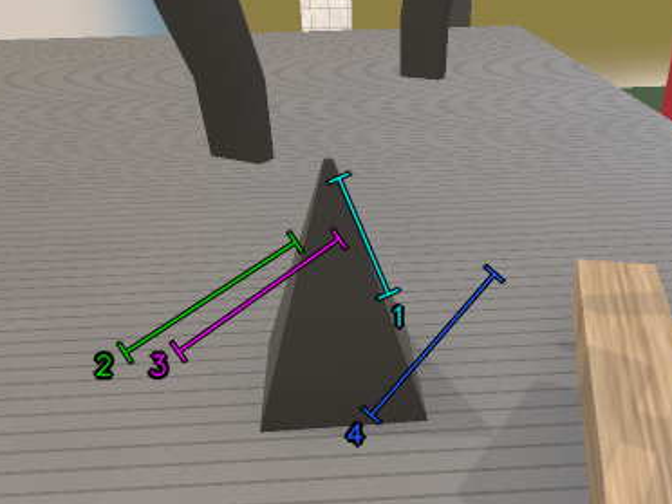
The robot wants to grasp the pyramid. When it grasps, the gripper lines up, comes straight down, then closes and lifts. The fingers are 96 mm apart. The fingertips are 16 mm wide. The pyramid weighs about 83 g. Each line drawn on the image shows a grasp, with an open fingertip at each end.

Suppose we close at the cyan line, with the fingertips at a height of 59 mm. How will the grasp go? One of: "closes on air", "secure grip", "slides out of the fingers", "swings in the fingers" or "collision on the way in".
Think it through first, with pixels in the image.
Open fingertips: [338, 177] and [388, 294]
Way in: clear.
The fingers overlap it by 24 mm from their tips.
Width at the pads: 18 mm
Once gripped, the pads press on it about 20° from head-on.
Weight: about 83 g
Center of mass: [338, 327], 5 mm horizontally from the middle of where it's gripped
The pads can hold that.
Answer: secure grip
